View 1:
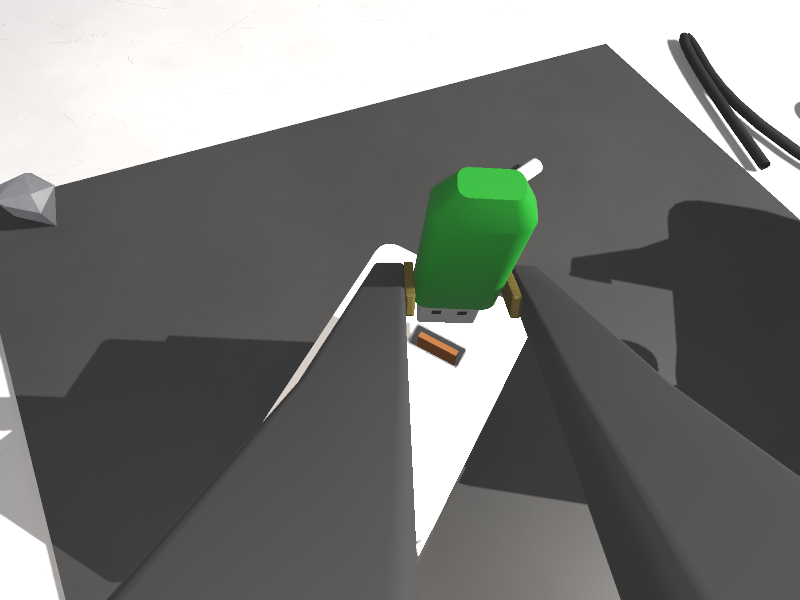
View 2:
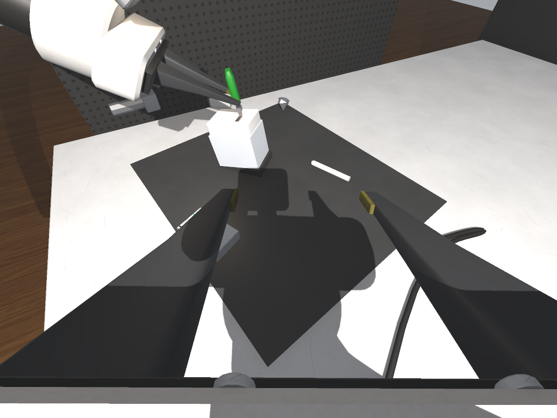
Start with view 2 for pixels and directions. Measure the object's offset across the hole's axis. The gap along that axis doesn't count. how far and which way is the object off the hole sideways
3.7 mm right

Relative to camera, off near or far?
Near

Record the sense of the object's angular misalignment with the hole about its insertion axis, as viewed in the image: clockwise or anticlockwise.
anticlockwise

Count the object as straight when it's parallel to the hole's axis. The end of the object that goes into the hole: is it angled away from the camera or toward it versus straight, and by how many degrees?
Away from the camera, 2°

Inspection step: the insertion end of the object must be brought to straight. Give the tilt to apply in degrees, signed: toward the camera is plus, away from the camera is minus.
2°
